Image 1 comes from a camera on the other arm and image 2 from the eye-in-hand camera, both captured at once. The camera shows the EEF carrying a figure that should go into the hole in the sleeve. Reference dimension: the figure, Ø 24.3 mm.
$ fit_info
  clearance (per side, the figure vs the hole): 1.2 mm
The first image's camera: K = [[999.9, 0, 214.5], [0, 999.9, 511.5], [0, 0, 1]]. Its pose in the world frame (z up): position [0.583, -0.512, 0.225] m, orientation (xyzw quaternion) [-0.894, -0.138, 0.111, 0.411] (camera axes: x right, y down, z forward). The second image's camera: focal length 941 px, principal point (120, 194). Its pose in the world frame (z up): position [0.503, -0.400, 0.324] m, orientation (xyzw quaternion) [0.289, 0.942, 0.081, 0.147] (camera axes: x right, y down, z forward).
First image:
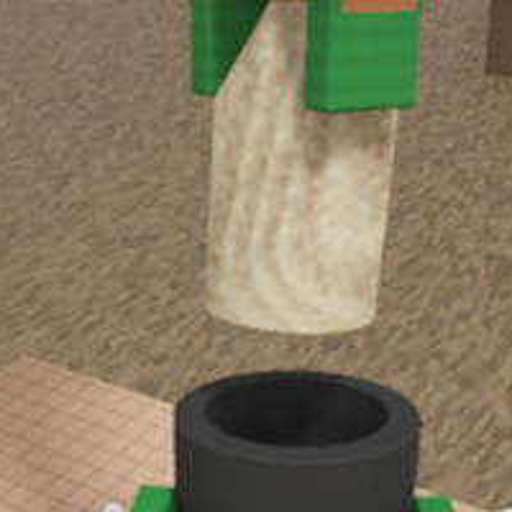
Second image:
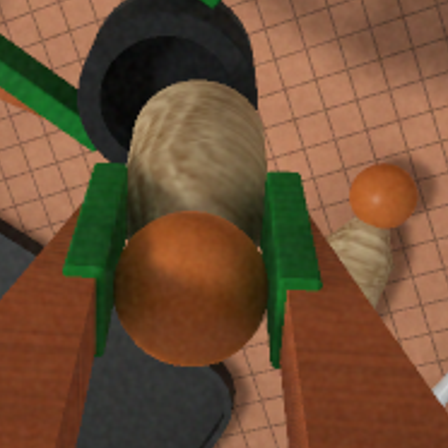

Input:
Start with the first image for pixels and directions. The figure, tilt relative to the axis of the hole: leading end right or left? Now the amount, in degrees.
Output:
2.9° left
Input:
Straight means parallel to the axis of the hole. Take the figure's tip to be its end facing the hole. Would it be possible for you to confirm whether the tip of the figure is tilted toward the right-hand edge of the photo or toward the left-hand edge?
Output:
It is tilted toward the left-hand edge.
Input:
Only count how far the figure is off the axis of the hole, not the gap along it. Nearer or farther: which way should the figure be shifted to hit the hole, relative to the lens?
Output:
Nearer
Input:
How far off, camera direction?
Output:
7.1 mm too far from the camera.
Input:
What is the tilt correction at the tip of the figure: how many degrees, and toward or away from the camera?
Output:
2.0° away from the camera
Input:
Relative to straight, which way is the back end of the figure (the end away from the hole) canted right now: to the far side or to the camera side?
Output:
Far side
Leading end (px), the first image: (289, 312)
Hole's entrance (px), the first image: (296, 410)
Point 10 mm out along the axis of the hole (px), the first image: (298, 342)
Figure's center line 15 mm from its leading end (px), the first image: (298, 205)
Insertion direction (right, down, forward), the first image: [0.01, 0.89, 0.46]
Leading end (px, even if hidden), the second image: (198, 139)
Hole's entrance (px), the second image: (166, 101)
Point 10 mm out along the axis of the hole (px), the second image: (163, 119)
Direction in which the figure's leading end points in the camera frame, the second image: [0.09, -0.48, 0.87]
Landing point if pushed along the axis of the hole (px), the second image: (199, 117)
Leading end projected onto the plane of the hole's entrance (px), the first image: (287, 392)
